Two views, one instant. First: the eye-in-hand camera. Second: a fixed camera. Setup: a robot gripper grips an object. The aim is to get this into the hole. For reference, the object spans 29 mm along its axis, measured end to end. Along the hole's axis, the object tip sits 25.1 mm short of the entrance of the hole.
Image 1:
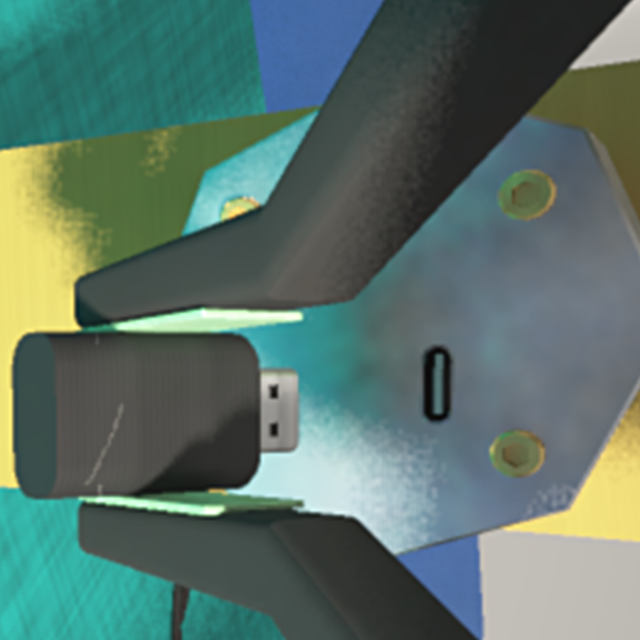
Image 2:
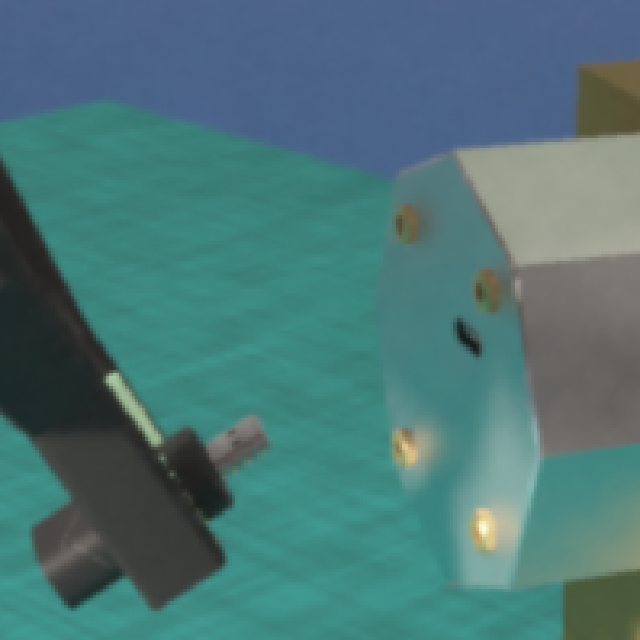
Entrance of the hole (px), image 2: (468, 337)
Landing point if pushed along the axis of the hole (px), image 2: (466, 404)
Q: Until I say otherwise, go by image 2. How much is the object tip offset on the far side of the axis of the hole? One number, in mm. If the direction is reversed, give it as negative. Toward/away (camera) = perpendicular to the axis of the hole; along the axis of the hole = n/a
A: 4
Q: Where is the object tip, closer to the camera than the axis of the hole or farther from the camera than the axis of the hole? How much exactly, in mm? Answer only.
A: 4 mm farther
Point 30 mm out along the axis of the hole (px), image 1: (372, 424)
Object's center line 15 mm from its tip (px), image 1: (164, 413)
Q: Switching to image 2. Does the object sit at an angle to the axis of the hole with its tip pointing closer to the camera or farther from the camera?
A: Closer
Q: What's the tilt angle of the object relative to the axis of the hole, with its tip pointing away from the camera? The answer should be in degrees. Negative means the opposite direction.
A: -17
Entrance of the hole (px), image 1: (437, 385)
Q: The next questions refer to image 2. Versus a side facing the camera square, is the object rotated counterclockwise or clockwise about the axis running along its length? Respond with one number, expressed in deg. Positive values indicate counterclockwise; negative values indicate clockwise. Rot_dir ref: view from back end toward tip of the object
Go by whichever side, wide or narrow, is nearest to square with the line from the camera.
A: -21
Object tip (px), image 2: (263, 430)
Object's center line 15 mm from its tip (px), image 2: (153, 501)
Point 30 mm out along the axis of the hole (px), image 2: (222, 366)
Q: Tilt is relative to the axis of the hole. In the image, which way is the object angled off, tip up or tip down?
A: Tip up
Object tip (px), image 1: (291, 410)
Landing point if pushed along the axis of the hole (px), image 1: (356, 381)
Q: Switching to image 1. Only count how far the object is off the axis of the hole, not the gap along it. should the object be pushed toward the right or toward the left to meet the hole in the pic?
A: toward the right
